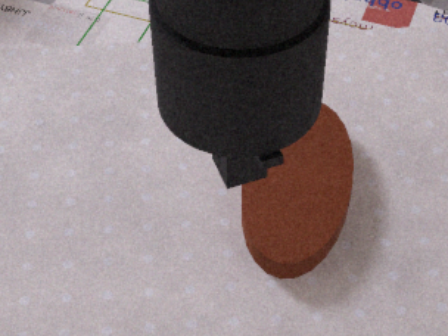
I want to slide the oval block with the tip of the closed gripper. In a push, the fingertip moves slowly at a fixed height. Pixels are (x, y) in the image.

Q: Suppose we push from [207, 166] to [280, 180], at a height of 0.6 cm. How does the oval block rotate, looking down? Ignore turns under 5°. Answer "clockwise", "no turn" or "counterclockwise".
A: no turn

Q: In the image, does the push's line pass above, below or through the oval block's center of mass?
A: Through it

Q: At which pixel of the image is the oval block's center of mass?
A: [297, 183]
